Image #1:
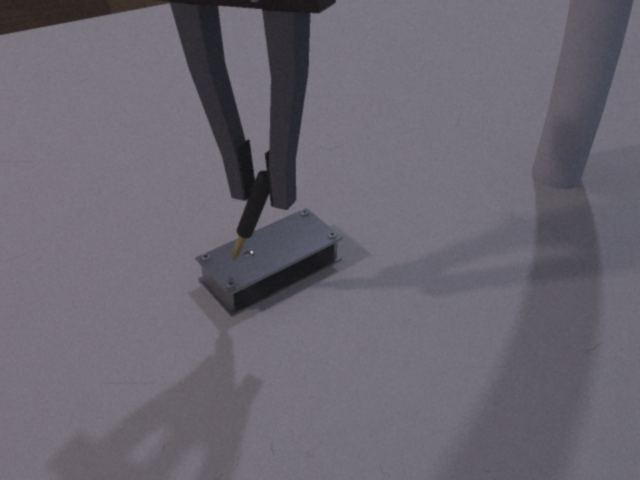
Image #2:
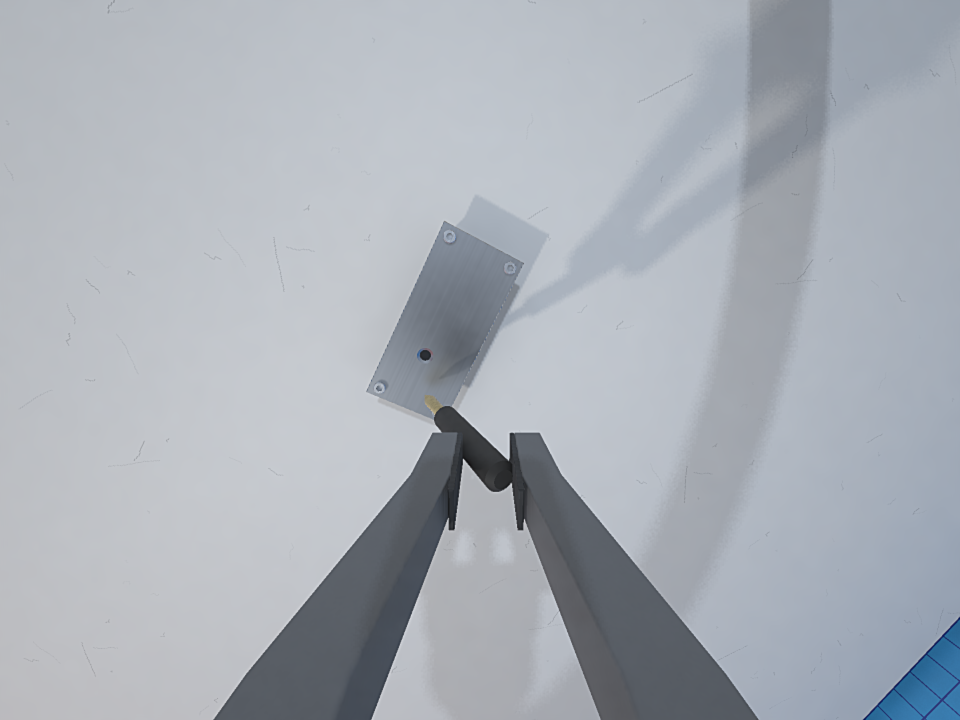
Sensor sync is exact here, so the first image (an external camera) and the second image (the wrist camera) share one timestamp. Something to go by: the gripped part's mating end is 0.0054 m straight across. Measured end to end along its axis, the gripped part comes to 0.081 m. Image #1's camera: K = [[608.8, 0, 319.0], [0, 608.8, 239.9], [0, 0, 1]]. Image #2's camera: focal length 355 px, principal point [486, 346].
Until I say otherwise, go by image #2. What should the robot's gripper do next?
Tilt the gripped part's back end 20 degrees to the left and 6 degrees further from the camera, pivoting on its leading end. Shift the gripped part 0.44 cm to the left and 1.77 cm nearer to the camera. Then guide it straight in.
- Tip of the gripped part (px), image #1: [233, 260]
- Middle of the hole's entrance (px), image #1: [248, 254]
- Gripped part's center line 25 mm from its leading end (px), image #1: [242, 237]
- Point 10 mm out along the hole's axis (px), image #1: [247, 243]
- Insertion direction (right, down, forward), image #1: [-0.02, 0.77, 0.64]
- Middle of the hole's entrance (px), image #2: [425, 355]
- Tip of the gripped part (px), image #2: [425, 395]
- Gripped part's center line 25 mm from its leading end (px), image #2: [441, 413]
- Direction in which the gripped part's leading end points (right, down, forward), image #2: [-0.44, -0.19, 0.88]
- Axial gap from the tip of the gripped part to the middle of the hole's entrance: 0.88 cm
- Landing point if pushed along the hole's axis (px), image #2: [426, 389]
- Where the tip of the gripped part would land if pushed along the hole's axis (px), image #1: [234, 270]
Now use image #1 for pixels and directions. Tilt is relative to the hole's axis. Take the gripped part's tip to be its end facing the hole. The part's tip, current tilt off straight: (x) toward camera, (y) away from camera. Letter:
y
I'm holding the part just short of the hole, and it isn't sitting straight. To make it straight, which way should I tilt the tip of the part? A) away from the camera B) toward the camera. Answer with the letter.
B
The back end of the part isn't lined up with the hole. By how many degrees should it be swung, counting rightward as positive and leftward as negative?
-17°
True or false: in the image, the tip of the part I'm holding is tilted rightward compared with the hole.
False
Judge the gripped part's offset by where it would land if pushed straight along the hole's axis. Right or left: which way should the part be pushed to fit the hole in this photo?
It should be pushed to the right.
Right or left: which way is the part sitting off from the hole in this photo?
left
